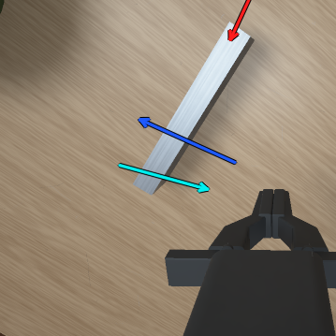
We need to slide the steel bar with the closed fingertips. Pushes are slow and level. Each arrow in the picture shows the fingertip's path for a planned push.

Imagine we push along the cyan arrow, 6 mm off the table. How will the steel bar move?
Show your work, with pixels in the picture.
The push goes from (119, 165) to (207, 189).
In the picture, it goes mostly right.
The center of mass is at (193, 112).
The push's line passes below the center of mass.
Pushing right, below the center of mass, turns it counterclockwise.
Answer: It slides, and turns counterclockwise by about 35° (seen from above).
